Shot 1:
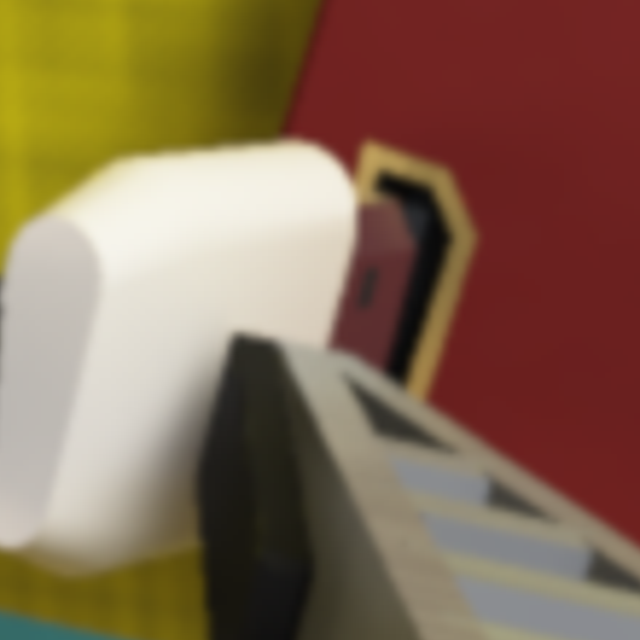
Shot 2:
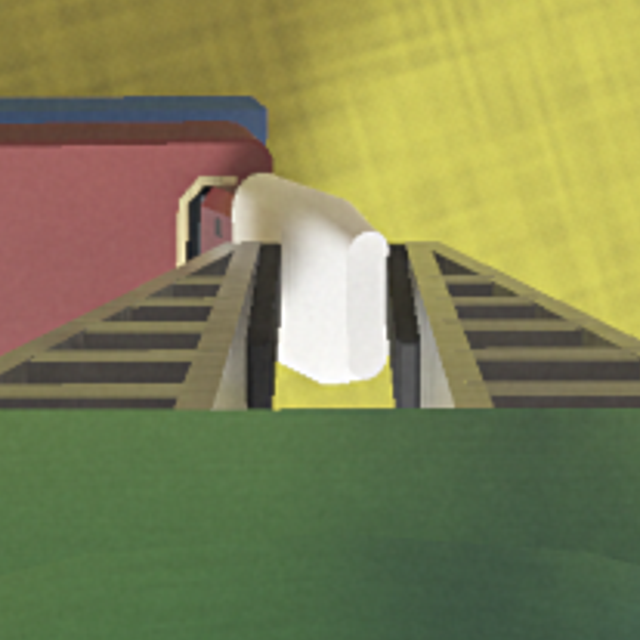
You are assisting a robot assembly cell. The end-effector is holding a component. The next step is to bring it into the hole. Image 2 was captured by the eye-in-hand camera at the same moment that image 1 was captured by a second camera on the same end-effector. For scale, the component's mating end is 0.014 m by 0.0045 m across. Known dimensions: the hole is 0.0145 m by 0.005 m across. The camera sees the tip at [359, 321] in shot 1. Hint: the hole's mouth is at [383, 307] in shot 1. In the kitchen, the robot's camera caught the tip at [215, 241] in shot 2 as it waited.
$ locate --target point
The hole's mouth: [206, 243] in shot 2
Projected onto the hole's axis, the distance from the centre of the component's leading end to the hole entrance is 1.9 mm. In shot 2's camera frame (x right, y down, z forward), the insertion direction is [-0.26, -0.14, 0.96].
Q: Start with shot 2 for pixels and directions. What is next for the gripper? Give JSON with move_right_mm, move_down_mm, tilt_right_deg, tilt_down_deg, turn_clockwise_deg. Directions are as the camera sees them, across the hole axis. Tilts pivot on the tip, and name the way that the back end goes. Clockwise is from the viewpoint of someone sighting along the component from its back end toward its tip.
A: {"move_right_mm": -0.8, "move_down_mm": 0.6, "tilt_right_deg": -20, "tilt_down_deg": 0, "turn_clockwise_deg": 3}
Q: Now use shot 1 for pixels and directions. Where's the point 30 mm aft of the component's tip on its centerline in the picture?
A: [30, 381]
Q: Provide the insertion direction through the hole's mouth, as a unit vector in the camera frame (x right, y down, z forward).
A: [0.27, -0.08, 0.96]
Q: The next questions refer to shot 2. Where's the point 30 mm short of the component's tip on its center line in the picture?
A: [367, 305]
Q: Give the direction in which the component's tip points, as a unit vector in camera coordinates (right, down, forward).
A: [-0.58, -0.12, 0.81]
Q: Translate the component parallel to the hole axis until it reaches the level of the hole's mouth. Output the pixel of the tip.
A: [212, 237]
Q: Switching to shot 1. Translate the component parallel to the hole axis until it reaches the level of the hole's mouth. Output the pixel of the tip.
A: [366, 313]
